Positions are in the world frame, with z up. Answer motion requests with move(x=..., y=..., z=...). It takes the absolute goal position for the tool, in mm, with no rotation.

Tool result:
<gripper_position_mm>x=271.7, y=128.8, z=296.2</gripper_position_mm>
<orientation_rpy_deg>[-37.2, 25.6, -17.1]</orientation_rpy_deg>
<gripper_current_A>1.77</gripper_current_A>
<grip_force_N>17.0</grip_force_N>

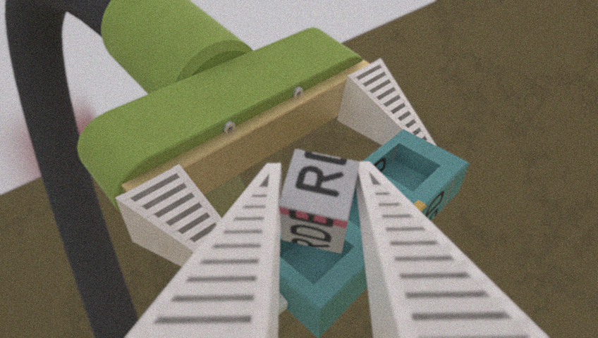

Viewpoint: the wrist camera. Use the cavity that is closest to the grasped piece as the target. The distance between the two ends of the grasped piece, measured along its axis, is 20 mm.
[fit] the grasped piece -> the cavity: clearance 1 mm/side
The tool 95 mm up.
move(x=271.7, y=128.8, z=391.2)
